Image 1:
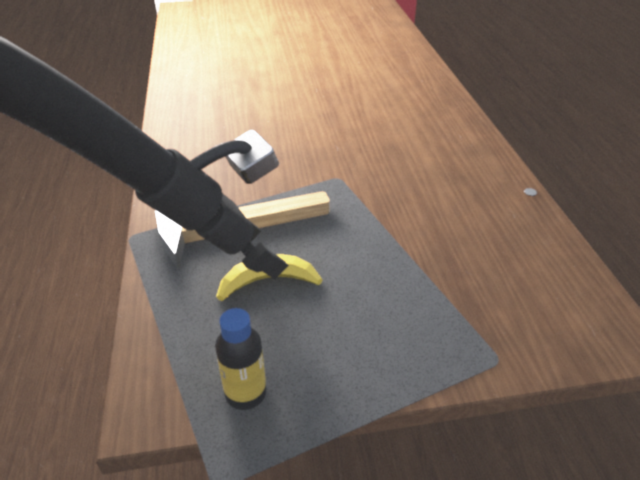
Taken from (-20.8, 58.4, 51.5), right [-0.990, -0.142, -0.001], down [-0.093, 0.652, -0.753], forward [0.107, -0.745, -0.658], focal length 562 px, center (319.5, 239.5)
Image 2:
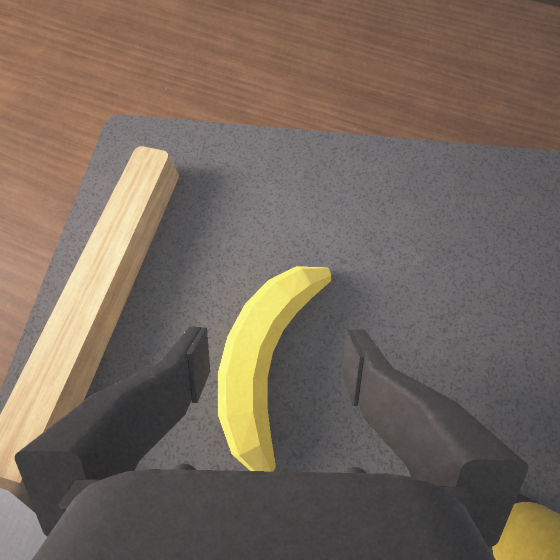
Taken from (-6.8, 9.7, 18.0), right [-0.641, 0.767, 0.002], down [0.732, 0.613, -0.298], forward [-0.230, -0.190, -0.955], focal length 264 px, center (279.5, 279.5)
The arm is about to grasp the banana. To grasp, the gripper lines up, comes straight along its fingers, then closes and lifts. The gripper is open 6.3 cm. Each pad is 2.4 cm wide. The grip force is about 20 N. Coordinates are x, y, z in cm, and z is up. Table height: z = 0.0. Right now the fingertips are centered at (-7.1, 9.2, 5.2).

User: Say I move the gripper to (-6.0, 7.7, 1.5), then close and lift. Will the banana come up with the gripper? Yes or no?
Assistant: Yes

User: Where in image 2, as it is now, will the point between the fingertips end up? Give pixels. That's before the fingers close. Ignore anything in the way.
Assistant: (244, 351)

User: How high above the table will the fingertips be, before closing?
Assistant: 1.5 cm

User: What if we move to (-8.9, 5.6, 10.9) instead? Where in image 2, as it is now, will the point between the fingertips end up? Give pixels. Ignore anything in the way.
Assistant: (220, 218)

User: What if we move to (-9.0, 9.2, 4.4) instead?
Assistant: (299, 323)
